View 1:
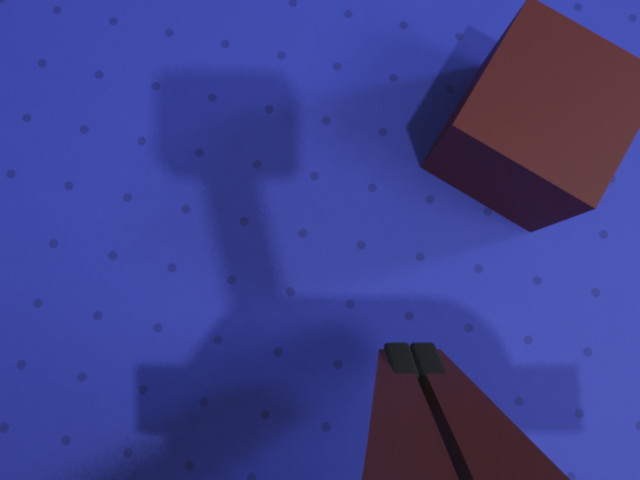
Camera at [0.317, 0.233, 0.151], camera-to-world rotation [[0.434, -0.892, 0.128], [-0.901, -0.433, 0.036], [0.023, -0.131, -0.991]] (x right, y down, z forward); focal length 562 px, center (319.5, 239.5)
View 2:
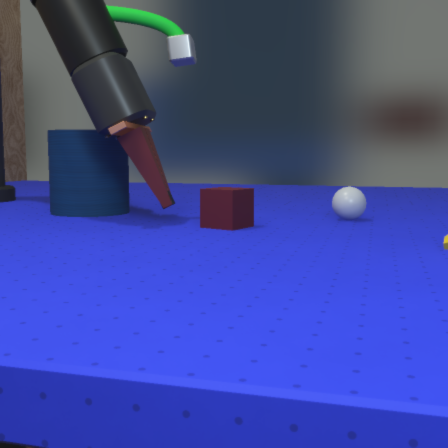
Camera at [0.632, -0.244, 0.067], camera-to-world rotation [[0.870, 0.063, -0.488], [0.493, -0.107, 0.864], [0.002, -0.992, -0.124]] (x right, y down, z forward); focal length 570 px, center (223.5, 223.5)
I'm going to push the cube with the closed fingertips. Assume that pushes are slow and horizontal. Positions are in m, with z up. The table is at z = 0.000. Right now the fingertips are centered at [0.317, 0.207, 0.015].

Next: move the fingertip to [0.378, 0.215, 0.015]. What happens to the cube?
It slides, and turns clockwise by about 25° (seen from above).
